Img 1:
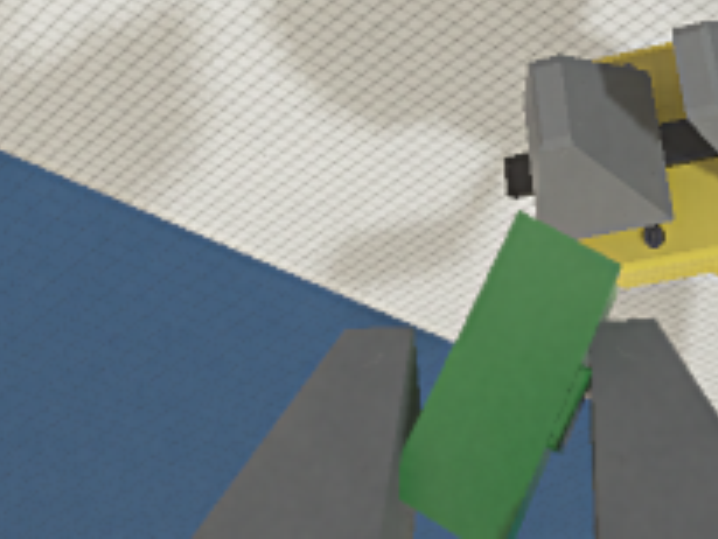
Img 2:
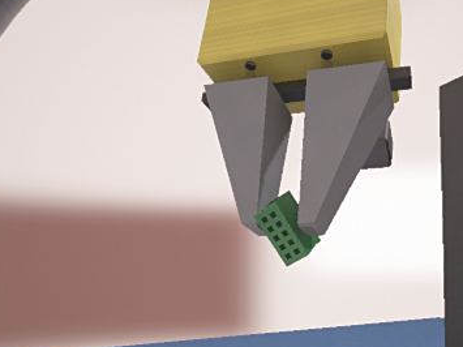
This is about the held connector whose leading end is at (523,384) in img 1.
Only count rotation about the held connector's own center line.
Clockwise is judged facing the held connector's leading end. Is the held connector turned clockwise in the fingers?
no

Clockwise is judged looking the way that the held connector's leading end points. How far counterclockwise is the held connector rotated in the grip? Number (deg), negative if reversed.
-28
